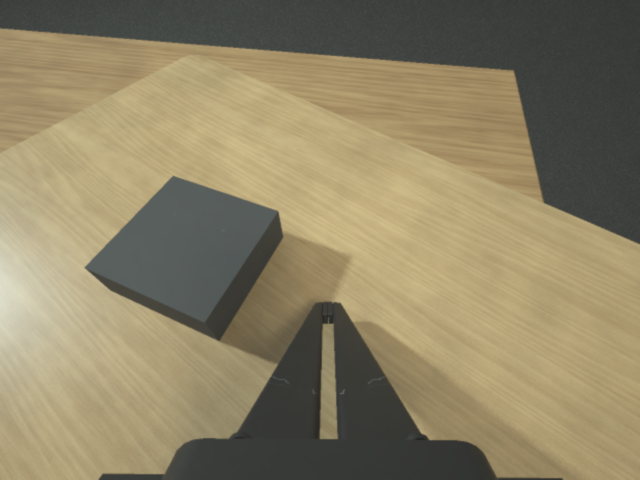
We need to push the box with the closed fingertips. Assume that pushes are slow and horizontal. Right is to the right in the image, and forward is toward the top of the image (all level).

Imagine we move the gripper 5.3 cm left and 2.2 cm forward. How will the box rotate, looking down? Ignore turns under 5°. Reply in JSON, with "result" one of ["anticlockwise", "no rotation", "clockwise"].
{"result": "no rotation"}

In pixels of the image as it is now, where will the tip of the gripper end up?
(231, 270)

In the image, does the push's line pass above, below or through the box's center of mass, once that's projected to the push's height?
Through it
